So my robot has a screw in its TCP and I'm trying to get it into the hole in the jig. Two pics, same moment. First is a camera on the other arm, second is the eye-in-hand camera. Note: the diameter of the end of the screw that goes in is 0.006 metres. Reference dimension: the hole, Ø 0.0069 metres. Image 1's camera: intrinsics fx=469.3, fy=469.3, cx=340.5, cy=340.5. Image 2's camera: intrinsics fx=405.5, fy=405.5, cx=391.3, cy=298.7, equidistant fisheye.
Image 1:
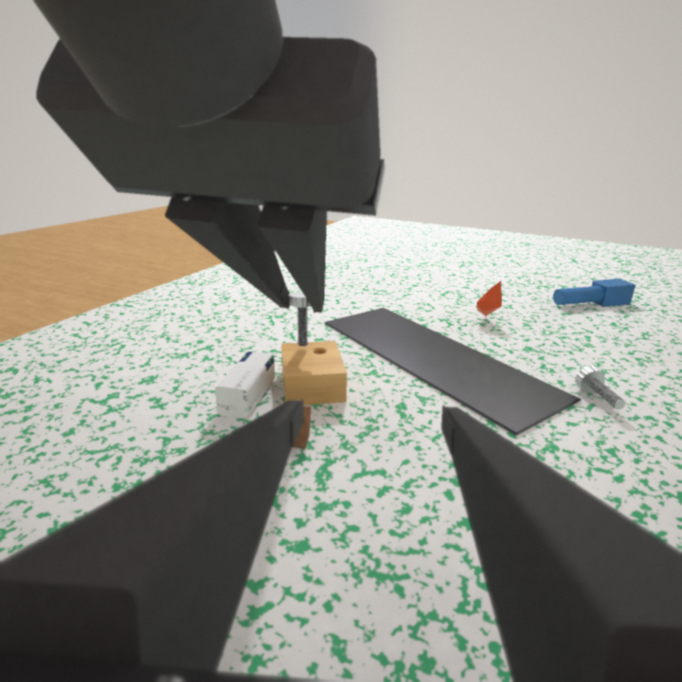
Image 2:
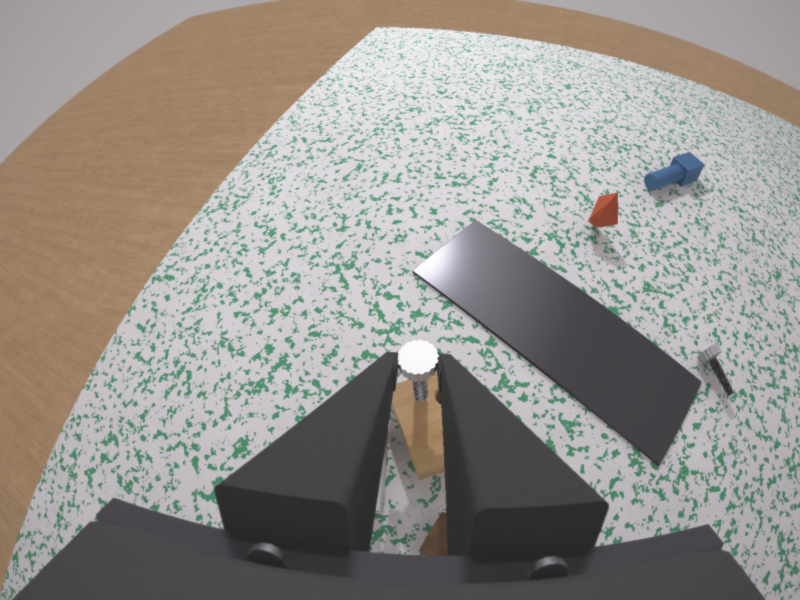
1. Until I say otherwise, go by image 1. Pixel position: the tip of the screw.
[302, 345]

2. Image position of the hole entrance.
[319, 350]

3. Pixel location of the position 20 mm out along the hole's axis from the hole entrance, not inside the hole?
[319, 317]

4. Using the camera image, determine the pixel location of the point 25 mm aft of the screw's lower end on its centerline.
[302, 300]

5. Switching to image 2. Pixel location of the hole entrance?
[443, 396]

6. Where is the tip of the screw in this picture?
[420, 395]

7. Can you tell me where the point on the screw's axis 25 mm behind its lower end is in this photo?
[418, 362]

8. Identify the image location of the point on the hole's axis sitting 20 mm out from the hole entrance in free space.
[445, 377]

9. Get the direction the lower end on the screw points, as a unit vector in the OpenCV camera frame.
[0.10, 0.67, 0.74]

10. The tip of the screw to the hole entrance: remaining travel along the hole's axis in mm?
2.6 mm

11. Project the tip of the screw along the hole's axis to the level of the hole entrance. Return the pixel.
[420, 397]

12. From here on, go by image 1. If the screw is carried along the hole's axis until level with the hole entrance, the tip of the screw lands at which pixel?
[302, 349]

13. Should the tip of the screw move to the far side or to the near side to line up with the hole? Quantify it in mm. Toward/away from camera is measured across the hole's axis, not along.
Near side, 2.0 mm

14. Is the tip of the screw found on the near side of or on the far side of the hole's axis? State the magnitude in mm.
Far side, 2.0 mm

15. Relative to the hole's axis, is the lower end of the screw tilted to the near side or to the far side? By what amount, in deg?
Near side, 7.1°

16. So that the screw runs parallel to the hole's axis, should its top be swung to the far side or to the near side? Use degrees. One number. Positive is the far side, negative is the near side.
-7.1

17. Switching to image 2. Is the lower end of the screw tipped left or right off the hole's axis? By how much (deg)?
Right, 1.9°

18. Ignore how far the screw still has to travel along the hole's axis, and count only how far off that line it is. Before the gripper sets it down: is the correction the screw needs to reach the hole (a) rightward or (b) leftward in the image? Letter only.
a

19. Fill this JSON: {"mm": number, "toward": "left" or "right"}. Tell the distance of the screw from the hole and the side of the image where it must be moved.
{"mm": 9.4, "toward": "right"}
